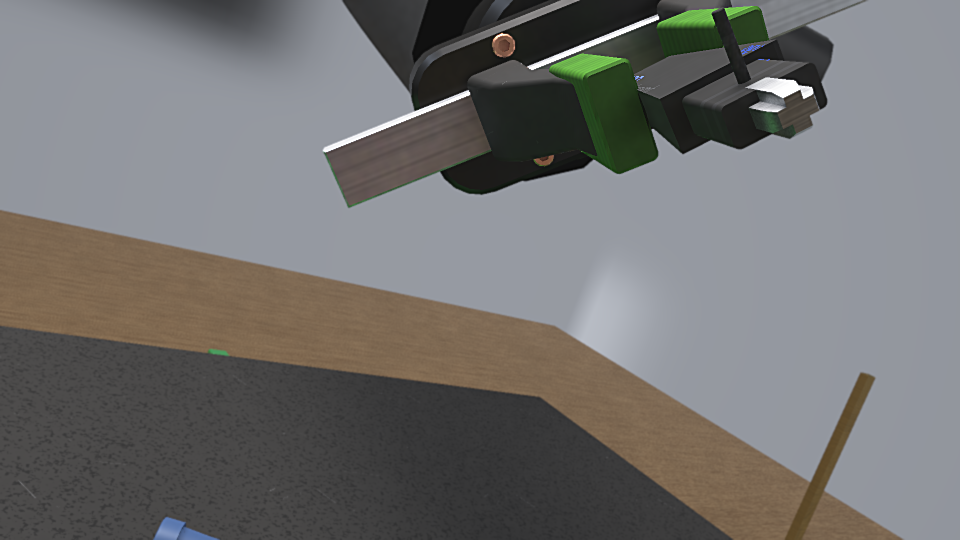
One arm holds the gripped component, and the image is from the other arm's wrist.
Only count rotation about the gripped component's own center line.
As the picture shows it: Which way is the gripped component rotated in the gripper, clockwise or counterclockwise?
counterclockwise
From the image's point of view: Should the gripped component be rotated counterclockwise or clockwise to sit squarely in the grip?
clockwise
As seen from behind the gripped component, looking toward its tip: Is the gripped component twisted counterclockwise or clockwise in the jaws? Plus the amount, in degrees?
clockwise, 5°
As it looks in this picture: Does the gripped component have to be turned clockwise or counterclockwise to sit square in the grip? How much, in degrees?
clockwise, 5°
